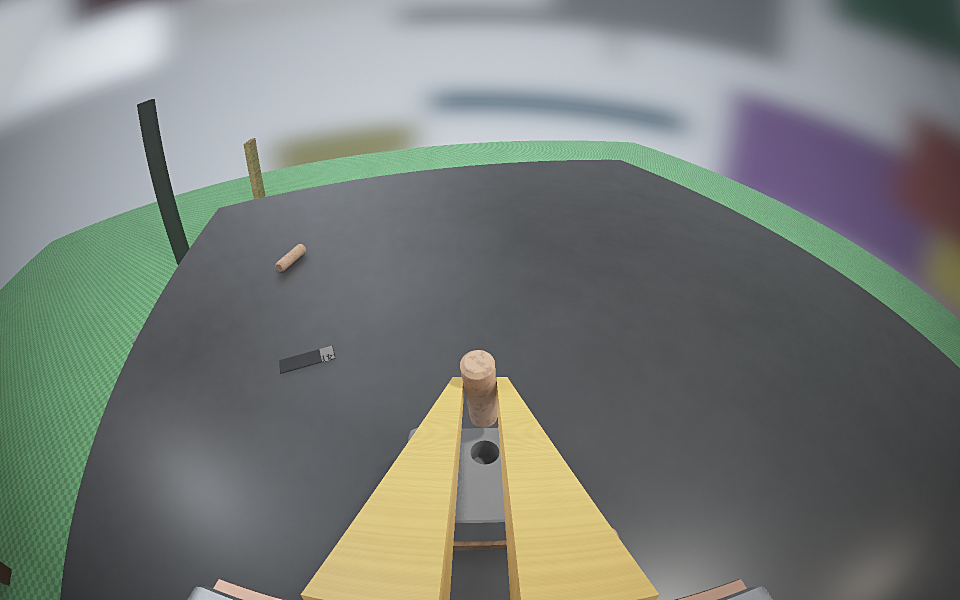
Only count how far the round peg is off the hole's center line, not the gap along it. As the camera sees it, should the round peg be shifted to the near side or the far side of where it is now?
the near side

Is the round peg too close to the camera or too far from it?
Too far

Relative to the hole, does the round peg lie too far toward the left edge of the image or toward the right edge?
It lies too far toward the left edge.

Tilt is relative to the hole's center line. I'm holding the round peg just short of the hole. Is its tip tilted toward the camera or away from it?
Away from the camera.

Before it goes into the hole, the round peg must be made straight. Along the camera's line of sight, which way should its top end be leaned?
Away from the camera

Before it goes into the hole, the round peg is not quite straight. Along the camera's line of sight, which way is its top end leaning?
Toward the camera

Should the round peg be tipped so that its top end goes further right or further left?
right
